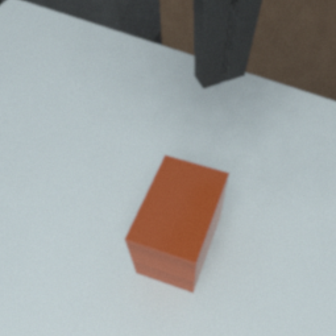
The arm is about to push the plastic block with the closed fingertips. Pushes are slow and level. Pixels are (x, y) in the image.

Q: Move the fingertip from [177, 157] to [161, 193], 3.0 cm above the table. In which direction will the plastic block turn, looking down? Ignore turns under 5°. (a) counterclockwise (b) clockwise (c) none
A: a
